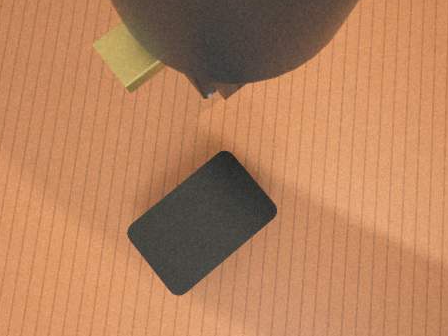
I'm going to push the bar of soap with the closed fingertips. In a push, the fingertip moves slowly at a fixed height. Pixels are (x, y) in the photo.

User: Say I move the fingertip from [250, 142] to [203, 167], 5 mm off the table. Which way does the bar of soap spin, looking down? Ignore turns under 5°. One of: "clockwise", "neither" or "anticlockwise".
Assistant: anticlockwise
